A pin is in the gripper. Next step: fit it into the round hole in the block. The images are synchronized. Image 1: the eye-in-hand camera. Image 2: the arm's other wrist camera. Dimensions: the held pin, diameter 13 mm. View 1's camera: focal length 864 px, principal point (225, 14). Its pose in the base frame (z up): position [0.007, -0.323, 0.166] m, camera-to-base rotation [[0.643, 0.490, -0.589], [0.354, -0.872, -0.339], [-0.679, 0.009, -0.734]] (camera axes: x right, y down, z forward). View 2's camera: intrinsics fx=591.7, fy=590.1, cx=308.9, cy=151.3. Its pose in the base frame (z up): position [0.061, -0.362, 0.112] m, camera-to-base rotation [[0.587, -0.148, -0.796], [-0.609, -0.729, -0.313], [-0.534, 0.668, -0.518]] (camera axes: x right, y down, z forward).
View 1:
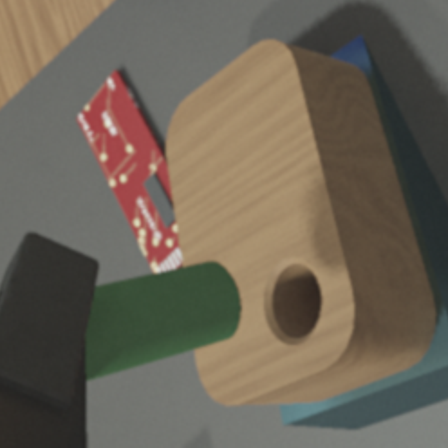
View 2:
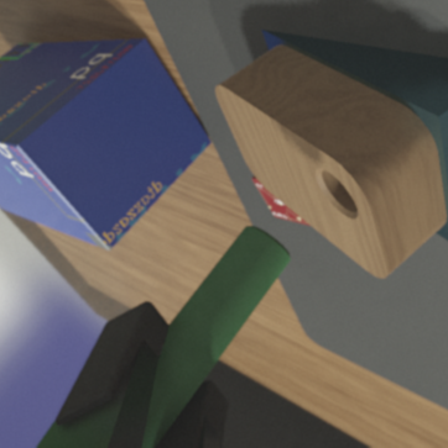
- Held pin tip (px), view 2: (269, 241)
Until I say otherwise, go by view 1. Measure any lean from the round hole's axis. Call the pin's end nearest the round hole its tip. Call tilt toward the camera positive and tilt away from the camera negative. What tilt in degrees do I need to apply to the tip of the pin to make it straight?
-3°
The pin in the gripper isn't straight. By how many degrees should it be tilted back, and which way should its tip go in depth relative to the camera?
3°, tip away from the camera
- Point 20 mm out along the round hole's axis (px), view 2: (274, 243)
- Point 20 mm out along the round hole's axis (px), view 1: (209, 295)
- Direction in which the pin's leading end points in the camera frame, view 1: [0.79, 0.00, 0.61]
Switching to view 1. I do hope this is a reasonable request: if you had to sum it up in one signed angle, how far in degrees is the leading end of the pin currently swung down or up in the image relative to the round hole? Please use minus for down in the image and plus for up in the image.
+14°
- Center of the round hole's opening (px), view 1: (291, 300)
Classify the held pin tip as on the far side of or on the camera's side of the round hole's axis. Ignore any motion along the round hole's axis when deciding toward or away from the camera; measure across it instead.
Camera's side
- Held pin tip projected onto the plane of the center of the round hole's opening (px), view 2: (338, 185)
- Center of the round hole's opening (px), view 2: (336, 193)
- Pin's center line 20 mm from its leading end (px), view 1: (117, 325)
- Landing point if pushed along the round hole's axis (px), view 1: (310, 304)
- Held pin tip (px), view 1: (220, 299)
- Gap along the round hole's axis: 21.6 mm
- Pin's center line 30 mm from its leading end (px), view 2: (185, 352)
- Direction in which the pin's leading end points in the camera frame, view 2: [0.57, -0.73, 0.37]
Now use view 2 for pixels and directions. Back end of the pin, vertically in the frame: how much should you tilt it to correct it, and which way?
14°, up
